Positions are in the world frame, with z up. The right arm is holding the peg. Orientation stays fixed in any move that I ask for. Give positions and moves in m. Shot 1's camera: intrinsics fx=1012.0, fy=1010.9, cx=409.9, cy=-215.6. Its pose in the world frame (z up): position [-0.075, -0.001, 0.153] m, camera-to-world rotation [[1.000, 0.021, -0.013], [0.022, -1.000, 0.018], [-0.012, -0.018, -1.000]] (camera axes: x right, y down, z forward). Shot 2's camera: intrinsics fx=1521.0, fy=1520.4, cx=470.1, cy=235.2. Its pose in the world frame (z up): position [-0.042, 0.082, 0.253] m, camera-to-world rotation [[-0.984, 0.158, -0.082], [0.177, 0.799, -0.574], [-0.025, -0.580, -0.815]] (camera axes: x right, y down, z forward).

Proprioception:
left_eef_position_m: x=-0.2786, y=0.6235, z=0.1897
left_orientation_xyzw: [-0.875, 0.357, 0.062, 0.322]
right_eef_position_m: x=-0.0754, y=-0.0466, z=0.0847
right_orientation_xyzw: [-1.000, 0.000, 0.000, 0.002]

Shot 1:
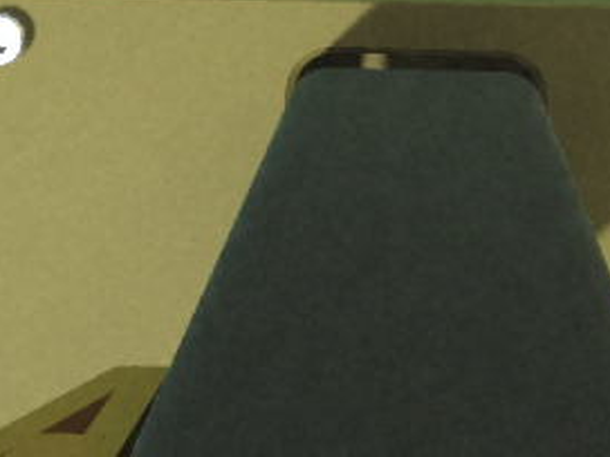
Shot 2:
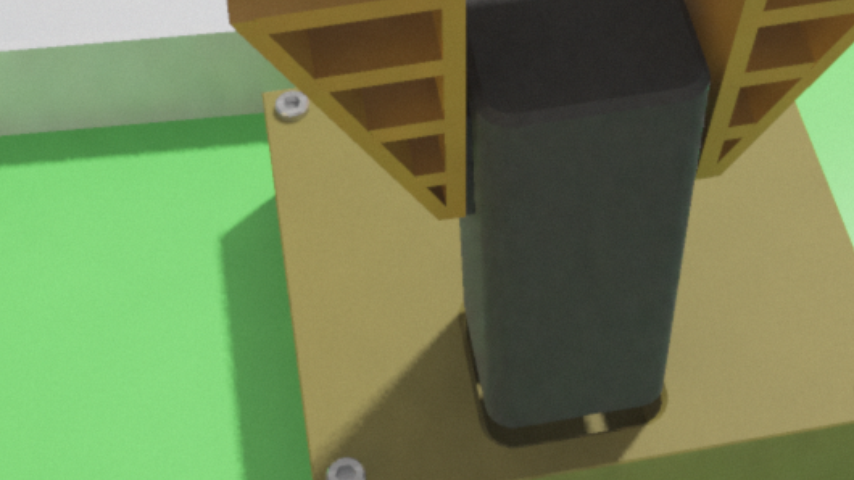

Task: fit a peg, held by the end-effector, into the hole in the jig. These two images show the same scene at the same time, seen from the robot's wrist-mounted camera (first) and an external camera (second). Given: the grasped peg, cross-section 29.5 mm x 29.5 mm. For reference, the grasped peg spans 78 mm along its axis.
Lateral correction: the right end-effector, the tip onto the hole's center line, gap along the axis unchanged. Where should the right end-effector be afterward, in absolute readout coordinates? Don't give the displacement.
x=-0.0754, y=-0.0465, z=0.0847

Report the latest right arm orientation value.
[-1.000, 0.000, 0.000, 0.002]
